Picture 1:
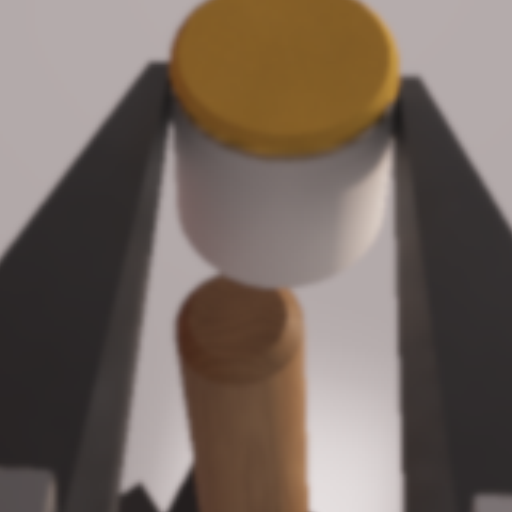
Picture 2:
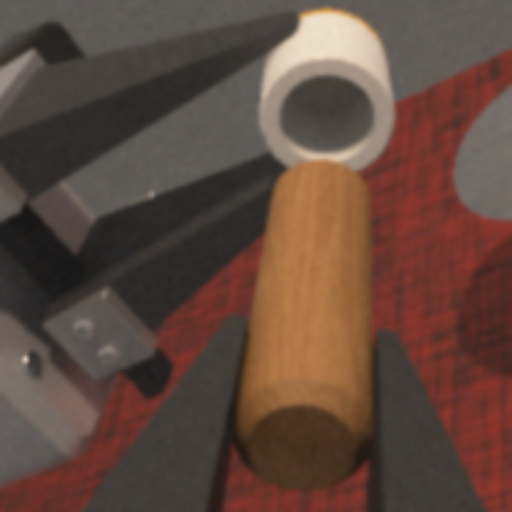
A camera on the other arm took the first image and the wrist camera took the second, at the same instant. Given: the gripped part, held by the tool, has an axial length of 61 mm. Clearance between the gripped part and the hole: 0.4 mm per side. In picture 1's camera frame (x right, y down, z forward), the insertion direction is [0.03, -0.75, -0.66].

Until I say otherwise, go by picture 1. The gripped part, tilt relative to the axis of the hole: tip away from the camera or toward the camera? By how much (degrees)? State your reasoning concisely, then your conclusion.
Tip at [238, 316]
30 mm back along its center line: [249, 441]
If it were straight, that would be at [238, 437]
The difference has a component of 3.8 px toward the camera
At about 7.15 px/mm, that's 3.8 / 7.15 = 0.5 mm
Its tail end leans asin(0.5 / 30) = 1° that way, so its tip points away from the camera
So: away, 1°

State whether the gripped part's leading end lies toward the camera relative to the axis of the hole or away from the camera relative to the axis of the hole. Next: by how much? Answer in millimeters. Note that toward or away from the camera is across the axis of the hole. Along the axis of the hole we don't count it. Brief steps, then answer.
Picture 1: tip at [238, 316], hole at [279, 200]
Picture 2: tip at [321, 198], hole at [327, 119]
Let g be the gap along the axis, d the offset away from picture 1's camera, and s the offset to the right in picture 1
s ≈ -4.6 mm
In picture 1 it looks 13.6 mm out along the axis: 0.59 g - 0.8 d - 0.02 s = 13.6
In picture 2 it looks -1.2 mm across the axis (right is positive): 0.87 d - 0.49 s = -1.2
Solving: g = 17.5 mm, d = -4.0 mm
So: toward, 4.0 mm

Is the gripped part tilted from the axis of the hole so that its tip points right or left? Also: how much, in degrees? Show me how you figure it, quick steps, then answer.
Tip at [238, 316]
30 mm back along its center line: [249, 441]
If it were straight, that would be at [238, 437]
The difference has a component of 11.1 px right
At about 7.42 px/mm, that's 11.1 / 7.42 = 1.5 mm
Its tail end leans asin(1.5 / 30) = 3° that way, so its tip points left
So: left, 3°

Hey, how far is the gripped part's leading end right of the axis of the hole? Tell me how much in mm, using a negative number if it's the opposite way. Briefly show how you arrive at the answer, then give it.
Tip at [238, 316], hole at [279, 200]
Gap along the axis ≈ 17.5 mm
Pushed straight in, it lands at [238, 229]
Its miss has a component of 40.8 px left
Scale that way ≈ 8.94 px/mm
Offset = 40.8 / 8.94 = 4.6 mm
So: -4.6

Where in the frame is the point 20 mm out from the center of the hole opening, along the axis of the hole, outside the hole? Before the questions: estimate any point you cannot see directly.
[276, 299]

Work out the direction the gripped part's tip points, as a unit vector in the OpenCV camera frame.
[-0.02, -0.76, -0.65]

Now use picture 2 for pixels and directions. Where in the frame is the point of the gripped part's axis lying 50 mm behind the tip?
[306, 388]

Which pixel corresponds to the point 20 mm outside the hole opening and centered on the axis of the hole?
[328, 172]

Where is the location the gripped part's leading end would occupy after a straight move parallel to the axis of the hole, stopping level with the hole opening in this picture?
[321, 150]

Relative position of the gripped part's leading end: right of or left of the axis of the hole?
left
